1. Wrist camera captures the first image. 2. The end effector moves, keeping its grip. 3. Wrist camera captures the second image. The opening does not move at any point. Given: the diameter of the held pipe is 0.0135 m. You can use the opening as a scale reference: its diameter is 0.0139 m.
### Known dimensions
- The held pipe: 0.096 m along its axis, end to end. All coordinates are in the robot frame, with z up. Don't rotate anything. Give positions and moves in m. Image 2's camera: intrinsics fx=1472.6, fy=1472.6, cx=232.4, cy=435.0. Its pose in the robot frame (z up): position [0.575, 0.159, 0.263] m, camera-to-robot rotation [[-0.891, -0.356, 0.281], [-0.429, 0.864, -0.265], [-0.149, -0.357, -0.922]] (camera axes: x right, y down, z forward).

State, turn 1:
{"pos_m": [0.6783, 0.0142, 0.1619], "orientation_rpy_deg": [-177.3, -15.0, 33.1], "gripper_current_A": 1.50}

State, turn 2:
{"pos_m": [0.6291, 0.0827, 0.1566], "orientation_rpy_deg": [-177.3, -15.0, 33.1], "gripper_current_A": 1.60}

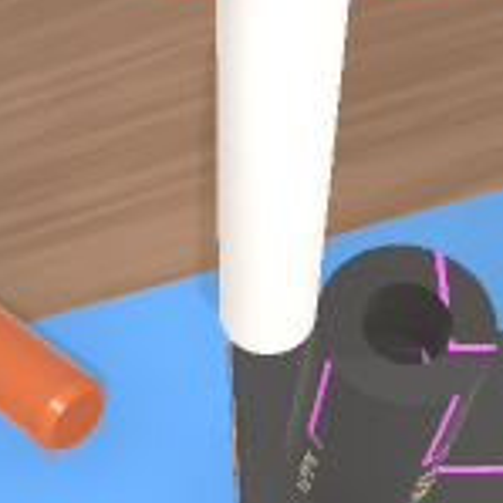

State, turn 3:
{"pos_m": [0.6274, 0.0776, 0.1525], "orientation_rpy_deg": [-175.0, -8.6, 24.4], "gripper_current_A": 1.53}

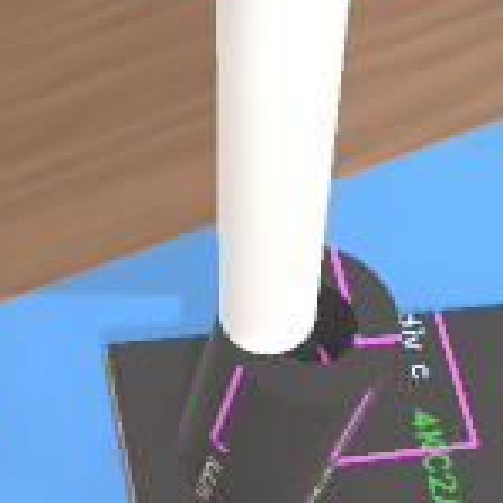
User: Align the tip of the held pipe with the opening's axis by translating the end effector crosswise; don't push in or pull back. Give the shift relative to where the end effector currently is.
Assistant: [-0.0054, -0.0066, -0.0028]

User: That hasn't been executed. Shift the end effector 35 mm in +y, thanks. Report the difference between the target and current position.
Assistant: [0.0000, 0.0350, 0.0000]
